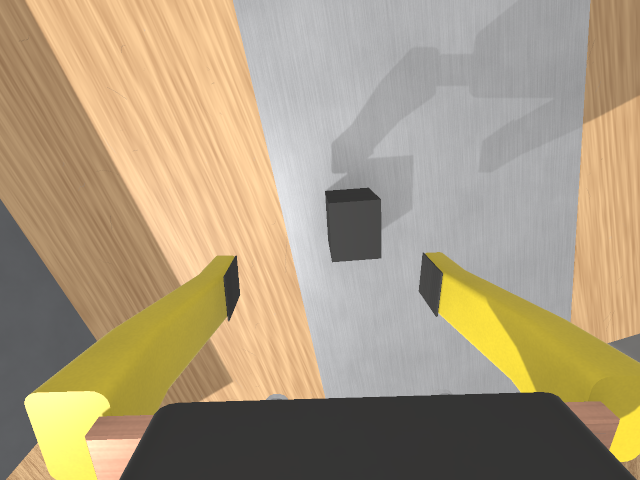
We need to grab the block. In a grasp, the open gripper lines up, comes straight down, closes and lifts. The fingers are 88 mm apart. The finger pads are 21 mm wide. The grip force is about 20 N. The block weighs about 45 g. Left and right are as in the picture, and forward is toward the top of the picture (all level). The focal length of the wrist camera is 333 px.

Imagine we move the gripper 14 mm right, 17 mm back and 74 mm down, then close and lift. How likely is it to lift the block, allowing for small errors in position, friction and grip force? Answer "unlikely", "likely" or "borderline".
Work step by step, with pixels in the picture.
Open fingertips: (281, 253) and (404, 251)
Their height above the table: 15 mm
Way in: clear.
The fingers overlap it by 27 mm from their tips.
Width at the pads: 30 mm
Once gripped, the pads press on it head-on.
Weight: about 45 g
Center of mass: (351, 222), 18 mm horizontally from the middle of where it's gripped
The pads can hold that.
Answer: likely

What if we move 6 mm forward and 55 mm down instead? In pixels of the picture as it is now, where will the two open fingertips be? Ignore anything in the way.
(254, 231) and (393, 229)

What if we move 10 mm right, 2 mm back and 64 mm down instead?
(272, 237) and (403, 235)
